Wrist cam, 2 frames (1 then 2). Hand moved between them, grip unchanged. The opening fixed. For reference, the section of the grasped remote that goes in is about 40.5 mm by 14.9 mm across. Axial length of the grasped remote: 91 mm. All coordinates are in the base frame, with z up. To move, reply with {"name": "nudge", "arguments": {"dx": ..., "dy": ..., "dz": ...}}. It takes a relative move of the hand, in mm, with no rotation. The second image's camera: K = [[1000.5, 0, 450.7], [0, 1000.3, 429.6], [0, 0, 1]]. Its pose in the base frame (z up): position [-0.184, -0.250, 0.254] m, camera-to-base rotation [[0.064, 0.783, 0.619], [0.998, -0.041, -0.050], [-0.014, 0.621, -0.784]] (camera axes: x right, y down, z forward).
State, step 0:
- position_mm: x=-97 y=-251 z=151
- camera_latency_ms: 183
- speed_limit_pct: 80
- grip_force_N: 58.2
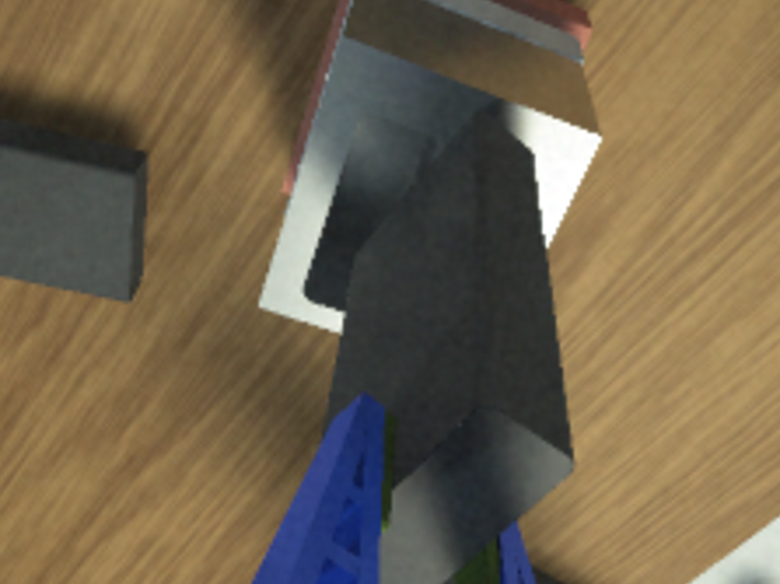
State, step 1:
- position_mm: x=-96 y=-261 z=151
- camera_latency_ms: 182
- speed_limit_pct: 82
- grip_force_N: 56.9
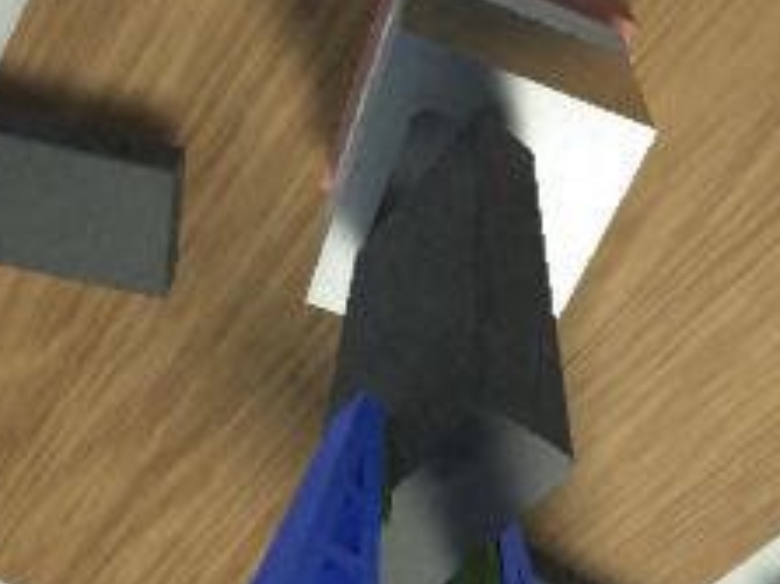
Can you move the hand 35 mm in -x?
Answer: {"name": "nudge", "arguments": {"dx": -35, "dy": 0, "dz": 0}}
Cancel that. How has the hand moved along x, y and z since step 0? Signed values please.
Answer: x=1 y=-10 z=0
